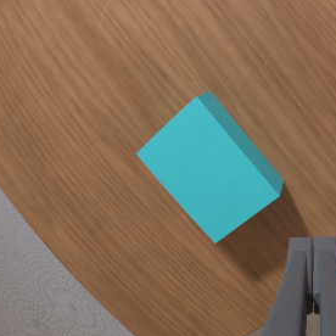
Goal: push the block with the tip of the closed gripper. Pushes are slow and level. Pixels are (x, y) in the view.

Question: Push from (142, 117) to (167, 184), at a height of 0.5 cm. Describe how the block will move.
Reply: It slides, and turns counterclockwise by about 35° (seen from above).
